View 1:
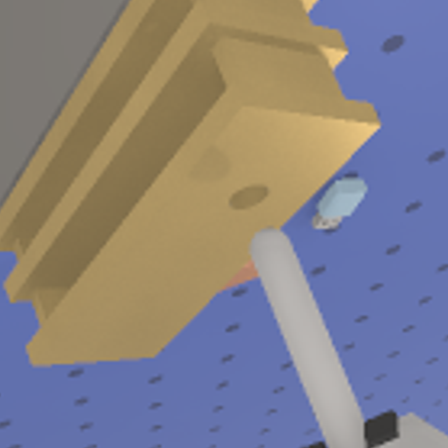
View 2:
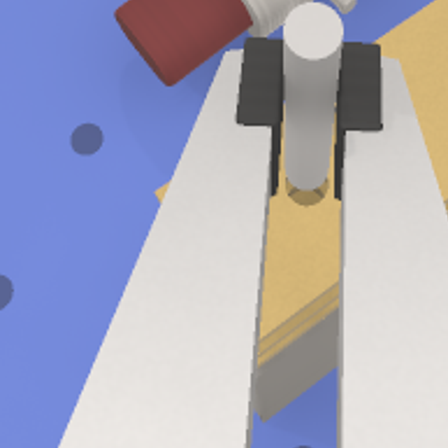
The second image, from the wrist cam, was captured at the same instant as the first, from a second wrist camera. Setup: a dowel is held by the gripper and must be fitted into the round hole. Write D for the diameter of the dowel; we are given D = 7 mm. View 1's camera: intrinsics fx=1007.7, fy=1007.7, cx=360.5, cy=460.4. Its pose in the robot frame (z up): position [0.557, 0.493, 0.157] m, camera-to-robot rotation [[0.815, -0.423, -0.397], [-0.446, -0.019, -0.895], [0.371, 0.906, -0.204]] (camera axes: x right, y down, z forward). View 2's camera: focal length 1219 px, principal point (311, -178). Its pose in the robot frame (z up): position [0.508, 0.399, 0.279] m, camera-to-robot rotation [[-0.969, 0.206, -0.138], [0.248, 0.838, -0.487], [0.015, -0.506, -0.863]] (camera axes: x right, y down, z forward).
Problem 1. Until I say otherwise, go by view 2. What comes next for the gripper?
It's lined up and straight, so guide it straight in.
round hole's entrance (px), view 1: (248, 197)
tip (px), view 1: (263, 231)
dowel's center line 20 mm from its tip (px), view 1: (306, 336)
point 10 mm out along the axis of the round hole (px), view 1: (269, 248)
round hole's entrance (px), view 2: (306, 183)
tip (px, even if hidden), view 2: (306, 173)
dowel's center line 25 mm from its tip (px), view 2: (308, 127)
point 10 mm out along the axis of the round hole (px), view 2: (307, 167)
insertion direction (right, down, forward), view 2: [-0.02, 0.51, 0.86]
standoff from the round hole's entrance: 6.8 mm
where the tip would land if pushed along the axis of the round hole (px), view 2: (306, 183)
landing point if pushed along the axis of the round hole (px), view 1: (249, 196)
